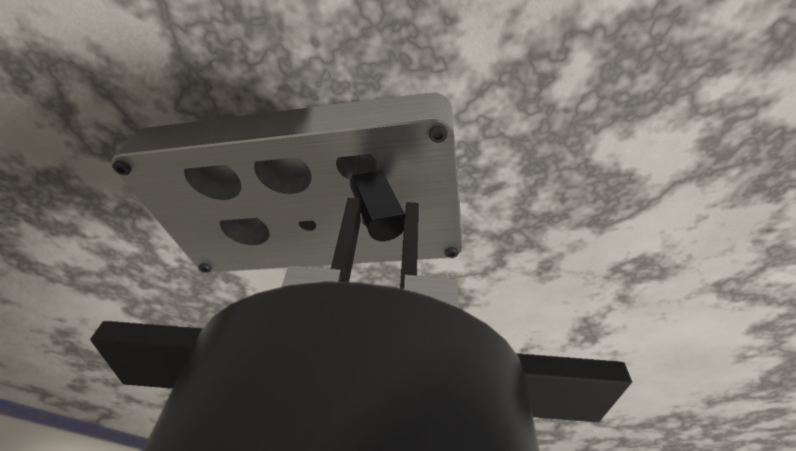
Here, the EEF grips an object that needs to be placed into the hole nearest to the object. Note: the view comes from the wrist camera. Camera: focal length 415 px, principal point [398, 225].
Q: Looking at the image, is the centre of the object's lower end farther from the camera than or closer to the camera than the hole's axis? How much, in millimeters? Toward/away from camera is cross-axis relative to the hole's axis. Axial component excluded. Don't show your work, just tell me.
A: farther, 4 mm

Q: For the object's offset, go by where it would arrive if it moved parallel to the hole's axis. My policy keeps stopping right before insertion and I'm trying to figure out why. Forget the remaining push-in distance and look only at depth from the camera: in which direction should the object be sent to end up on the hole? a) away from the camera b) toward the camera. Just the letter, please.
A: b

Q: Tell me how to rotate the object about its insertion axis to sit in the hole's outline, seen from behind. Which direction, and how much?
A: Counterclockwise, 14 degrees

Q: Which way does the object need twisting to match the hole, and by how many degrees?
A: Counterclockwise, 14°

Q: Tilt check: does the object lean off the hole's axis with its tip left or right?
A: left

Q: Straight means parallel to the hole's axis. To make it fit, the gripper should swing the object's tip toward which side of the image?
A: Right

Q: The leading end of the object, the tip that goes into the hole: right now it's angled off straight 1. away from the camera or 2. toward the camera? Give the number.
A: 1

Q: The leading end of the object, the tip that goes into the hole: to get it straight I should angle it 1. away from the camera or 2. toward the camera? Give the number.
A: 2
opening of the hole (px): [356, 166]
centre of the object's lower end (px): [367, 181]
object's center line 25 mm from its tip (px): [386, 221]
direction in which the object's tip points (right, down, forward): [-0.31, -0.63, 0.71]
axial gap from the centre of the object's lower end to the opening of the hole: 3 mm
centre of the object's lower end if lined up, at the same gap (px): [356, 170]
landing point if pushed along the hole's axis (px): [368, 176]
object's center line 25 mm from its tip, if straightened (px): [360, 229]
